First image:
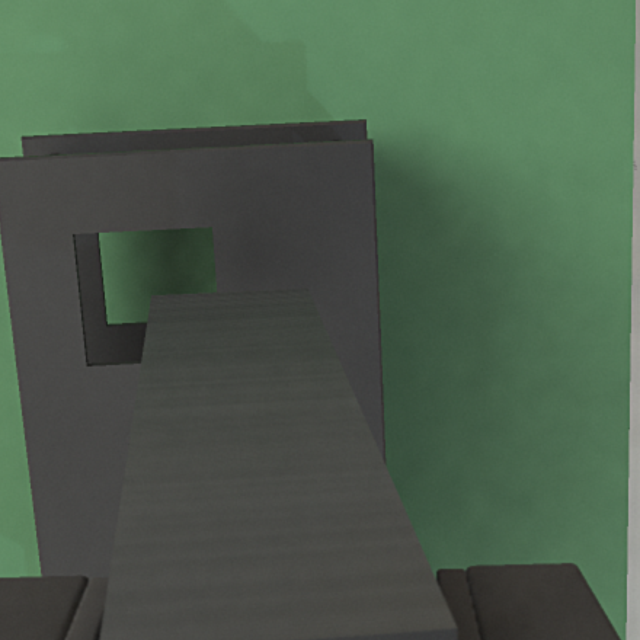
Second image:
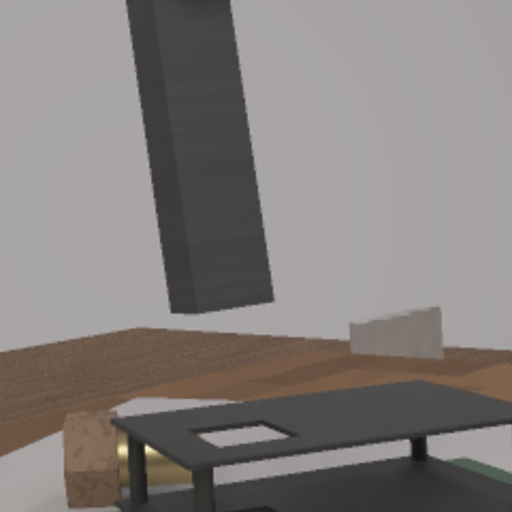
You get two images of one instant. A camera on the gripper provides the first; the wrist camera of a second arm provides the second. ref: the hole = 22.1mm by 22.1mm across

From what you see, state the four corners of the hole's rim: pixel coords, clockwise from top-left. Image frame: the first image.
(72, 234), (212, 227), (222, 359), (86, 366)
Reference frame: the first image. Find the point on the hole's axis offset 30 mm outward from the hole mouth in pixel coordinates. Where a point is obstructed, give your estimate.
(125, 354)
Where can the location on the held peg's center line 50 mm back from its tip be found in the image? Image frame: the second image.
(194, 124)
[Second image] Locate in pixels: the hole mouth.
(242, 432)
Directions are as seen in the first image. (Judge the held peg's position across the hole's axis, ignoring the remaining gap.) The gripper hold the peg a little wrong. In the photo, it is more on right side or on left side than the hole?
Right side
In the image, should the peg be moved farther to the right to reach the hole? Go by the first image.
No
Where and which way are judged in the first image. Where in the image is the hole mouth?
(148, 297)
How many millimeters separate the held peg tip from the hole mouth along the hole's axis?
30.4 mm
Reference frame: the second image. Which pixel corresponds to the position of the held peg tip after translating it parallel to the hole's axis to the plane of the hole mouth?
(227, 420)
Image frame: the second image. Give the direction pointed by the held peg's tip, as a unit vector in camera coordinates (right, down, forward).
[0.14, 0.99, -0.04]
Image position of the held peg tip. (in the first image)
(233, 367)
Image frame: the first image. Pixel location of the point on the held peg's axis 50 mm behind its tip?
(247, 486)
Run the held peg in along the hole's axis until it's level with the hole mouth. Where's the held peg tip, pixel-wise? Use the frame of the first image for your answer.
(242, 308)
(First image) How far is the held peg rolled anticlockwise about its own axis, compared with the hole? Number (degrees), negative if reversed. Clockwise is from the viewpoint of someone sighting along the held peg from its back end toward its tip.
-1
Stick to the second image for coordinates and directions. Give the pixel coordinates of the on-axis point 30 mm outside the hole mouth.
(235, 315)
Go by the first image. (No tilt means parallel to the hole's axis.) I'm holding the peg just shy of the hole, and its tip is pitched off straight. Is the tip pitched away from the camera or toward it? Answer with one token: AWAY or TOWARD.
AWAY
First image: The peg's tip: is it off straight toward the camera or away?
Away, by 5°.
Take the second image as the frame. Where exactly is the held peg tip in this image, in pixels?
(221, 308)
